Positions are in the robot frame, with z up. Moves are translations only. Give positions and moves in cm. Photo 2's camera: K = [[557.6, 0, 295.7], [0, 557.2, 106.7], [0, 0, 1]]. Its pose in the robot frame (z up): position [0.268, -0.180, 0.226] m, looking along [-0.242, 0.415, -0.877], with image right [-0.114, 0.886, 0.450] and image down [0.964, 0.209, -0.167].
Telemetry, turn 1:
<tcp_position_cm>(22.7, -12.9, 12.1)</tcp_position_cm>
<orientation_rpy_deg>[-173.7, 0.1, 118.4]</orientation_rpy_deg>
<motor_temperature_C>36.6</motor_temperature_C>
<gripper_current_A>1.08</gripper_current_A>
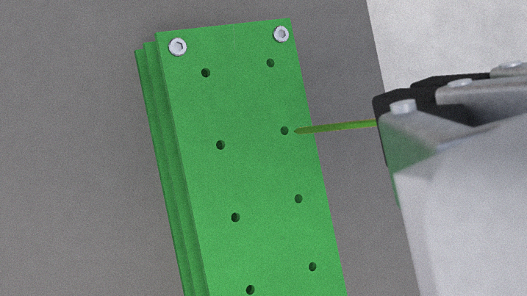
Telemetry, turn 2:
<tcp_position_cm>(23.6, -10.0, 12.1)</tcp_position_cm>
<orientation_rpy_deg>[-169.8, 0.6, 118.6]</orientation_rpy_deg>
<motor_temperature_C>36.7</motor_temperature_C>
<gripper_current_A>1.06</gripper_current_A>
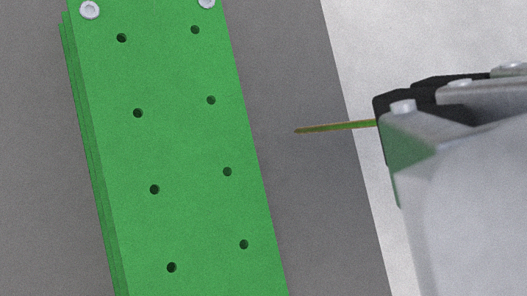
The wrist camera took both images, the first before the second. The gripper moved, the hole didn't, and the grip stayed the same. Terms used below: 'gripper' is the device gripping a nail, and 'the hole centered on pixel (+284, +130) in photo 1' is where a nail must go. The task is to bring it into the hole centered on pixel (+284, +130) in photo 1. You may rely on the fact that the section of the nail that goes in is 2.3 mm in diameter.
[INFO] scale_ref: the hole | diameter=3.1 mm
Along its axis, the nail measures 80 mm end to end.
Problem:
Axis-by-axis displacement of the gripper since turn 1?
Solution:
(0.9, 2.9, 0.0)
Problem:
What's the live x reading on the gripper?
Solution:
23.6 cm
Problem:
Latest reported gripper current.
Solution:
1.06 A
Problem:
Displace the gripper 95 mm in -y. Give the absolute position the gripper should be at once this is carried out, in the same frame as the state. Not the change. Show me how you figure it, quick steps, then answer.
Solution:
Now at (23.6, -10.0, 12.1)
Move by (0.0, -9.5, 0.0)
x: 23.6 + 0.0 = 23.6
y: -10.0 - 9.5 = -19.5
z: 12.1 + 0.0 = 12.1
Answer: (23.6, -19.5, 12.1)
